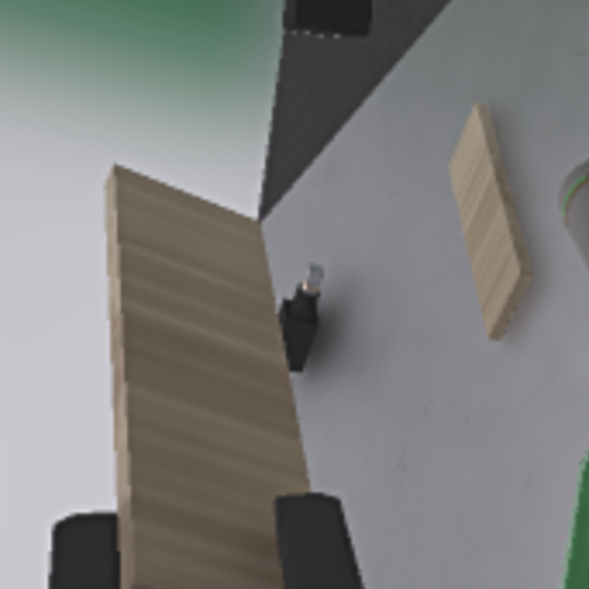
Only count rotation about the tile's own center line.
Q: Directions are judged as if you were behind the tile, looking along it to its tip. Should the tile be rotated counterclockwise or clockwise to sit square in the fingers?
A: counterclockwise
